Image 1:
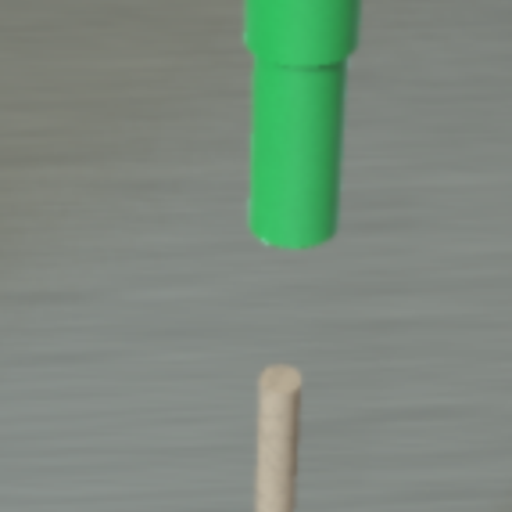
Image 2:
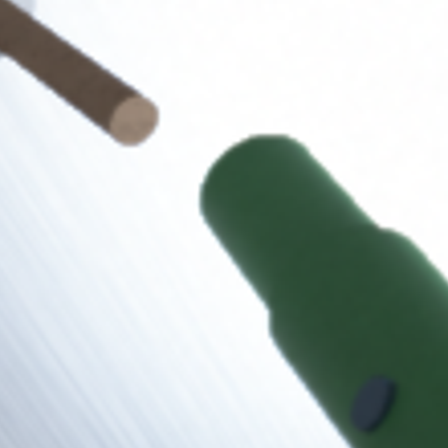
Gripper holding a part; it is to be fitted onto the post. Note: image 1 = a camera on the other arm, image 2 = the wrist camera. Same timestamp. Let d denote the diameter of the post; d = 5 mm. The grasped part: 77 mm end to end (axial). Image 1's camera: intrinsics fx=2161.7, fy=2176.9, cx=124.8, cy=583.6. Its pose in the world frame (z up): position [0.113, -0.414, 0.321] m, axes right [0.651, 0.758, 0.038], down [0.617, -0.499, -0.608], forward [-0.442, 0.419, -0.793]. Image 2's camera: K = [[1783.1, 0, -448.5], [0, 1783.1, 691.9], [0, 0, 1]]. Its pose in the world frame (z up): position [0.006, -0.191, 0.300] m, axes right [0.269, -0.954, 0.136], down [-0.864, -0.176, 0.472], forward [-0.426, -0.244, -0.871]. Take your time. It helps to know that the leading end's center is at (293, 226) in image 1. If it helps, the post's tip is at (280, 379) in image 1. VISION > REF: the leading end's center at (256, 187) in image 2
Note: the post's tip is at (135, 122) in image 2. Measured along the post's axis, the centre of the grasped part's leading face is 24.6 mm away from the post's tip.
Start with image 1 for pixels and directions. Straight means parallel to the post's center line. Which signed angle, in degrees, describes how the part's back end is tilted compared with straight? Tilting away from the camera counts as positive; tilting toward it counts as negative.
+8°
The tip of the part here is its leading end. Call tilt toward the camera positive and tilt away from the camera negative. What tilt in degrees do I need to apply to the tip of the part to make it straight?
-8°
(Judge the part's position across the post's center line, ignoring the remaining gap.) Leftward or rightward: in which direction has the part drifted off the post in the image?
Rightward
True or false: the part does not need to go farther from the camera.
False
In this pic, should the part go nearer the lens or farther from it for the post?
Farther
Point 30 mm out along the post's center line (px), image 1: (289, 179)
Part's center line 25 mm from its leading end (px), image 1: (302, 17)
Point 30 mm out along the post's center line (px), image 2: (272, 223)
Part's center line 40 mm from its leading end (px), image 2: (437, 410)
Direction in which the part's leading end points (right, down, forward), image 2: [0.01, -0.61, 0.80]
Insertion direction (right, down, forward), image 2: [-0.11, -0.55, 0.83]
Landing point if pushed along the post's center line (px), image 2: (146, 108)
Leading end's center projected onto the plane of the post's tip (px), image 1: (286, 387)
